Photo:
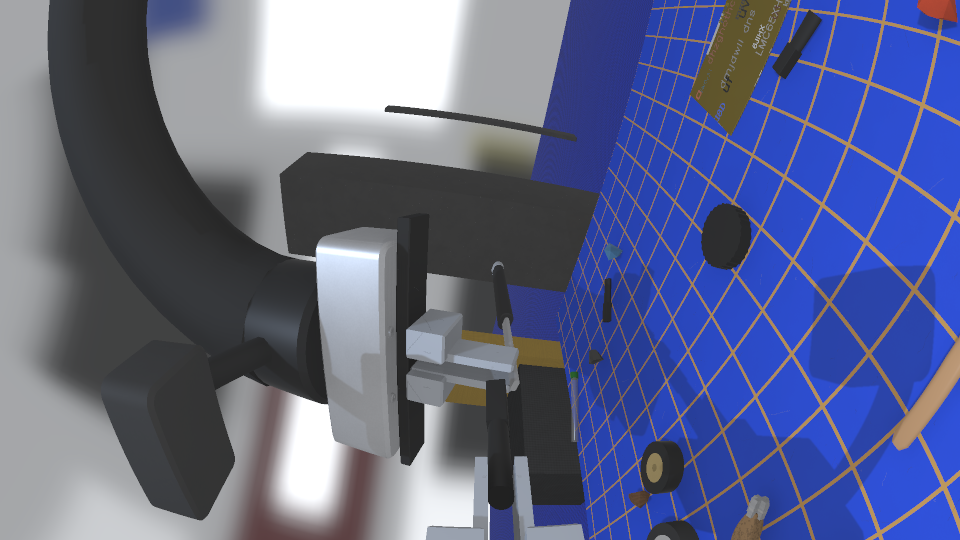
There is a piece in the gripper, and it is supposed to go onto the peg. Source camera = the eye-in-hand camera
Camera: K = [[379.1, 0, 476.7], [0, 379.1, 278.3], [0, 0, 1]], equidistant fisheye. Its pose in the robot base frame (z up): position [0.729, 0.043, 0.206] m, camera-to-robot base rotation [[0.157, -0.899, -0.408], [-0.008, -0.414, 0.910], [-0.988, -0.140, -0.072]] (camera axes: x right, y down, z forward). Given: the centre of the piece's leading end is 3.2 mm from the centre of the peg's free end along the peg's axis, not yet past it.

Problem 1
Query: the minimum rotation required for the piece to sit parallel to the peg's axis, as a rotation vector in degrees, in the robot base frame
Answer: [1, 0, 2]
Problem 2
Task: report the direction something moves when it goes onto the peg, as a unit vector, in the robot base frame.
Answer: [-0.08, 1.00, -0.02]
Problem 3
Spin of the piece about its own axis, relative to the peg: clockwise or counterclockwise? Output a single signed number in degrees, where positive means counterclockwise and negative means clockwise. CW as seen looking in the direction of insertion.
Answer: 29
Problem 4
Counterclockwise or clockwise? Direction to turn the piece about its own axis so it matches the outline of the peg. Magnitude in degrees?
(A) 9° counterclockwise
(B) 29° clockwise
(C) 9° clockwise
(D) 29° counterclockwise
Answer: B
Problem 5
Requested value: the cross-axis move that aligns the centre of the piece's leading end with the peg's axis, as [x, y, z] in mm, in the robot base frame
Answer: [0.8, -0.1, -7.9]
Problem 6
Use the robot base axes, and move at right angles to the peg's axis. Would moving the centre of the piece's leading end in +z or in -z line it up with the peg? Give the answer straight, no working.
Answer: -z
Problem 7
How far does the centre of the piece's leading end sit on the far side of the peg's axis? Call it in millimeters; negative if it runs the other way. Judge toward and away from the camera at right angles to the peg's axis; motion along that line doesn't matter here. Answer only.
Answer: -1.4
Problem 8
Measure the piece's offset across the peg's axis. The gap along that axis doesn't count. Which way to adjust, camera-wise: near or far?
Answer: Far.
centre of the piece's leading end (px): (496, 389)
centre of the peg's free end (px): (514, 385)
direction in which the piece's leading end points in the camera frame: [0.02, -0.37, 0.93]
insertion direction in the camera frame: [0.00, -0.34, 0.94]
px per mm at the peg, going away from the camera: 1.8
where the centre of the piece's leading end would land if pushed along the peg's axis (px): (496, 385)
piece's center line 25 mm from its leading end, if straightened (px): (499, 429)
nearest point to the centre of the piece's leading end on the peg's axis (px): (515, 390)
